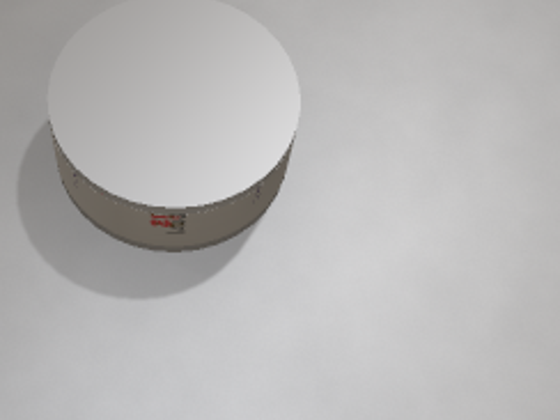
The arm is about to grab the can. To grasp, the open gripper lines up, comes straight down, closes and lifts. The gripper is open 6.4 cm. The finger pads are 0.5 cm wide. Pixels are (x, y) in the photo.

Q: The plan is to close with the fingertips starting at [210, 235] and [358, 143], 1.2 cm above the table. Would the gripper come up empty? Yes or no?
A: Yes
